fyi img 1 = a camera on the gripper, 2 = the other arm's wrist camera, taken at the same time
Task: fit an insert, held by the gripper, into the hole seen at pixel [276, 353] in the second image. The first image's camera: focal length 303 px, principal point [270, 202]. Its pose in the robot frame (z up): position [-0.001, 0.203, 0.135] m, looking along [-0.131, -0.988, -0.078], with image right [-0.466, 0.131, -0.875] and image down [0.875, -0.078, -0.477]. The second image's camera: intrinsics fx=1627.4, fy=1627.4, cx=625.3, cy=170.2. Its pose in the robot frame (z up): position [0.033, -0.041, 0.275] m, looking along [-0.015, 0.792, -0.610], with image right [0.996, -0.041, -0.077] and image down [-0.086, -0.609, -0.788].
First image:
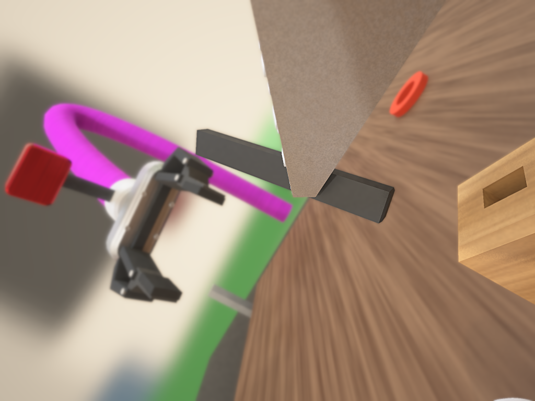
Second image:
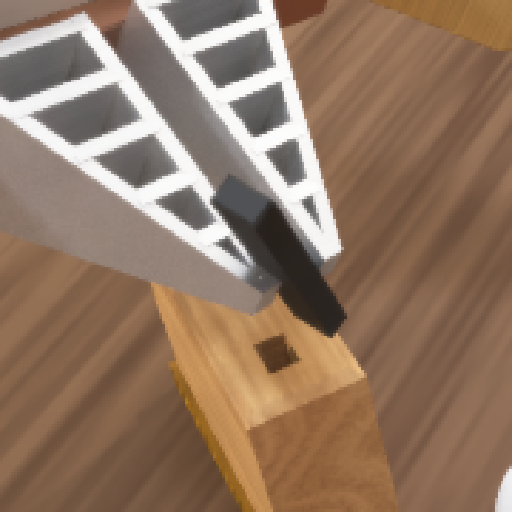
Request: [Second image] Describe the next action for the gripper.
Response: Swing the insert's rear end 7° right and 31° away from the camera, pivoting on its tip. Twist it 26° clockwise, as seen from its rear end. Shift the insert 8.2 mm left and 11.1 mm away from the camera. Then push it straight in.
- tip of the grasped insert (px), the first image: [388, 206]
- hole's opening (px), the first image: [502, 187]
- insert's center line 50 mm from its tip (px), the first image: [207, 143]
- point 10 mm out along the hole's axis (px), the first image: [458, 161]
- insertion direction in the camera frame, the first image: [0.88, 0.48, 0.08]
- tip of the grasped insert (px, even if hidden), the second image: [321, 316]
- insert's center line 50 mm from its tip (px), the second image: [246, 207]
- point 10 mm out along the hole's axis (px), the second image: [263, 308]
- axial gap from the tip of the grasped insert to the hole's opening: 14.5 mm
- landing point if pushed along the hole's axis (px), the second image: [339, 383]
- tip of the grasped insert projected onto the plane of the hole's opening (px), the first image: [447, 239]
